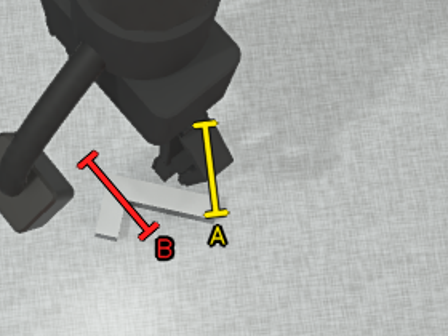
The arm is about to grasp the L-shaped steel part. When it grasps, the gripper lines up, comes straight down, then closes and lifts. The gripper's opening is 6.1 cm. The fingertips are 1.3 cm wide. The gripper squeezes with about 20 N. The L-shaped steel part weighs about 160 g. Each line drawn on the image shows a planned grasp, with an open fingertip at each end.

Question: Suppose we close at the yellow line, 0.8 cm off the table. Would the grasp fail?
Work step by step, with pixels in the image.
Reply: Open fingertips: [204, 124] and [216, 213]
Way in: a finger hits the L-shaped steel part at [217, 212].
Answer: Yes
